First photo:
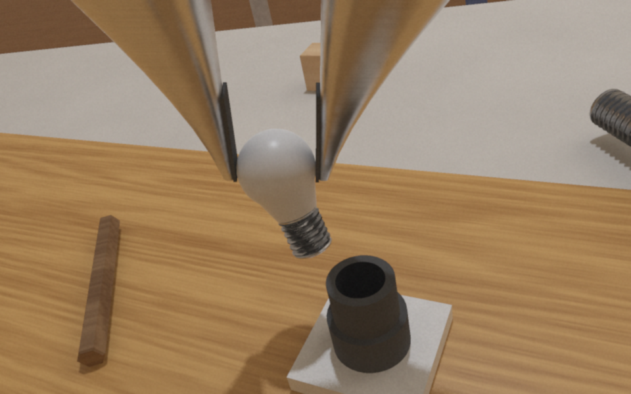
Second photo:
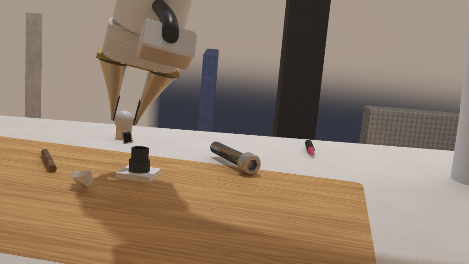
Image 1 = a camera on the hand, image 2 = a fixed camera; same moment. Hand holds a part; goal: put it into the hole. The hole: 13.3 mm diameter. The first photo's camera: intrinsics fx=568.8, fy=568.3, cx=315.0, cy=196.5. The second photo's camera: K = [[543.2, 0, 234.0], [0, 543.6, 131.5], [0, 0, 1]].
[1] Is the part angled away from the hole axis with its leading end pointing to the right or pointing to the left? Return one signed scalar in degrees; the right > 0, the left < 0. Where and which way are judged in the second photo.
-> 14

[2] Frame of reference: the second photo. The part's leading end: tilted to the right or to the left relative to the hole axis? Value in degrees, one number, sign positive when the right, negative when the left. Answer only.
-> 14

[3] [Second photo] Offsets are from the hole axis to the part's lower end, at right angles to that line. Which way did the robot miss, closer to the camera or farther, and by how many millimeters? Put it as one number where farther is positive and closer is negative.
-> +11.5 mm

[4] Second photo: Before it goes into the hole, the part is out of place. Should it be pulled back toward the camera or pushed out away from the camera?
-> Pulled back

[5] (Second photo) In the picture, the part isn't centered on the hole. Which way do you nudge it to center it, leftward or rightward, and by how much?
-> Rightward, 12.8 mm

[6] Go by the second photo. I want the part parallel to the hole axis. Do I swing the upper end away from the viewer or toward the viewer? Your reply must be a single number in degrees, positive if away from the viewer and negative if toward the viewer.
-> -16

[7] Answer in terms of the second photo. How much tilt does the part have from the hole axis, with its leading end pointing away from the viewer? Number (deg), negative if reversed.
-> -16
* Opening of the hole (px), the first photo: [360, 279]
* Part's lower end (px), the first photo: [313, 248]
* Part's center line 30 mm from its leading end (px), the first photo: [269, 152]
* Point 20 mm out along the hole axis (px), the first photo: [349, 221]
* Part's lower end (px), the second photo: [128, 143]
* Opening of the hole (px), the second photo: [140, 148]
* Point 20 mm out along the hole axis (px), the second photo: [141, 129]
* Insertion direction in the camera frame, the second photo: [-0.08, 0.98, 0.19]
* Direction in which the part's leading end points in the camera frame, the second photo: [0.20, 0.98, -0.03]
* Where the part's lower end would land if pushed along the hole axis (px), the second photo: [128, 145]
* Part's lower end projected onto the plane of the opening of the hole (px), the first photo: [314, 253]

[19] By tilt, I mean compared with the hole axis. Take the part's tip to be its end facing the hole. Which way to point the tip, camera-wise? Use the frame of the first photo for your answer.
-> Away from the camera.

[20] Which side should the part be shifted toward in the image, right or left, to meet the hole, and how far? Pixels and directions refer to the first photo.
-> Right, 10.5 mm

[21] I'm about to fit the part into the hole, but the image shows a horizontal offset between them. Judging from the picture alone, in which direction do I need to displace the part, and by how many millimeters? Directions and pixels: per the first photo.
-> Right, 10.5 mm.
